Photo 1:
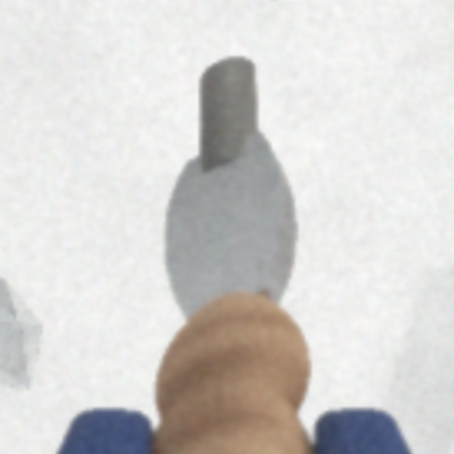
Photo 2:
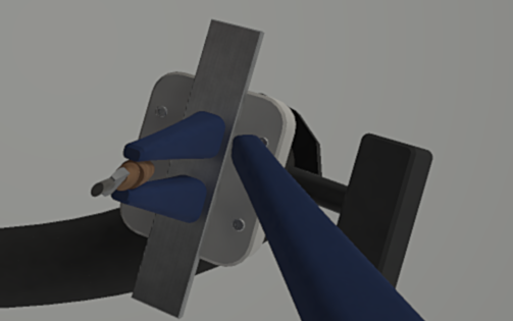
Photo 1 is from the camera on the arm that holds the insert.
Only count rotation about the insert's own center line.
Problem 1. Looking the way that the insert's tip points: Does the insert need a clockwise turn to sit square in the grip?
Yes

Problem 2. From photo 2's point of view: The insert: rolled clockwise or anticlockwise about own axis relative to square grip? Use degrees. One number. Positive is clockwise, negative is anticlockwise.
25

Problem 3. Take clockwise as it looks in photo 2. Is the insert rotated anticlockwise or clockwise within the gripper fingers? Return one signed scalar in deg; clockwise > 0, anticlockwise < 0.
25
